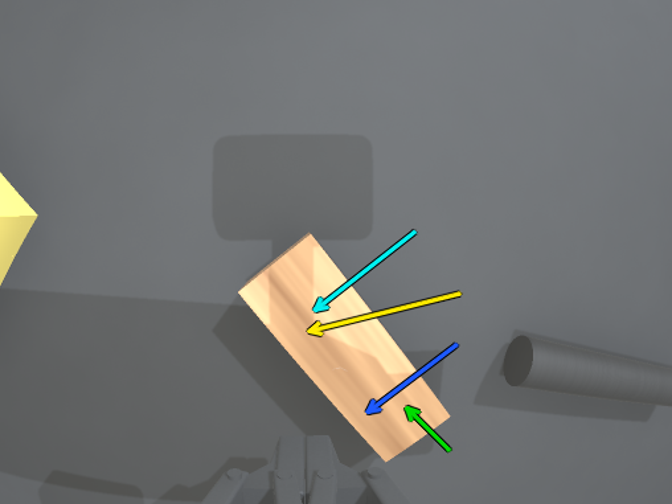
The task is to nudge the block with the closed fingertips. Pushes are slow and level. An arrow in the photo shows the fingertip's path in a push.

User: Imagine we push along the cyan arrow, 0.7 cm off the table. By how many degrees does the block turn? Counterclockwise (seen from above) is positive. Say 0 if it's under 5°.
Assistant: 38

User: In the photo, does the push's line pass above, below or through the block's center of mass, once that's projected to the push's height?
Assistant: Above it

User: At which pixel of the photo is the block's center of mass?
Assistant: (349, 350)

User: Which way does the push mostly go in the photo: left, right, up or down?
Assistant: left

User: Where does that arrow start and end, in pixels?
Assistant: From (414, 232) to (315, 309)
